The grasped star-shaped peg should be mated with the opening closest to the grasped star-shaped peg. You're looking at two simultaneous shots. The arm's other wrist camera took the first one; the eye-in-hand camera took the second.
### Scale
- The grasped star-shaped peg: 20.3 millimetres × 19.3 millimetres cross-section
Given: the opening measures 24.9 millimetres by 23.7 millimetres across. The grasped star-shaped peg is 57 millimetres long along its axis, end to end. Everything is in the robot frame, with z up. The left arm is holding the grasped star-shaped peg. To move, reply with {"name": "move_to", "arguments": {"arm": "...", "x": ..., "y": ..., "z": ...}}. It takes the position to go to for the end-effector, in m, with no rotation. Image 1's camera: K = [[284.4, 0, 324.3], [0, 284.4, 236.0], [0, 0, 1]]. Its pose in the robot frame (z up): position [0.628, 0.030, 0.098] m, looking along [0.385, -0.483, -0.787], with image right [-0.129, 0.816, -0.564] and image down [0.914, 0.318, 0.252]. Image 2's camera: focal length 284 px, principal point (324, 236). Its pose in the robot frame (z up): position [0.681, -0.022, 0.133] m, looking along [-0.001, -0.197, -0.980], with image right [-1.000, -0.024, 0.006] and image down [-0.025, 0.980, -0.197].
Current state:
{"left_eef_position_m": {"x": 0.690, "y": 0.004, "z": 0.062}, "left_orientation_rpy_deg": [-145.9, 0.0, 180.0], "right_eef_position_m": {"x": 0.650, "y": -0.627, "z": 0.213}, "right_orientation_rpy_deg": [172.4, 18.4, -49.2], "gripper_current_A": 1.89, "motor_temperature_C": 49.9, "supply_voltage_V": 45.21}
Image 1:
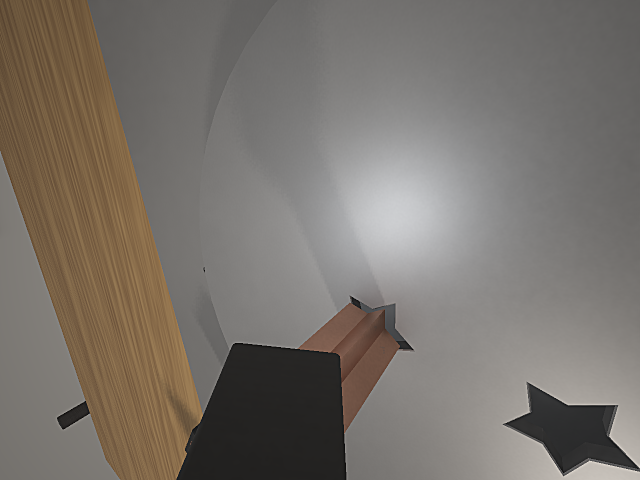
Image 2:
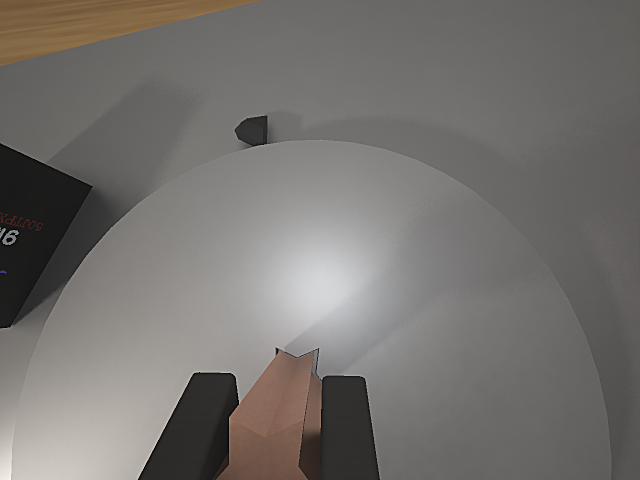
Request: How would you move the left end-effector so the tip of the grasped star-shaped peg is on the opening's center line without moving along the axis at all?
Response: {"name": "move_to", "arguments": {"arm": "left", "x": 0.690, "y": 0.005, "z": 0.062}}
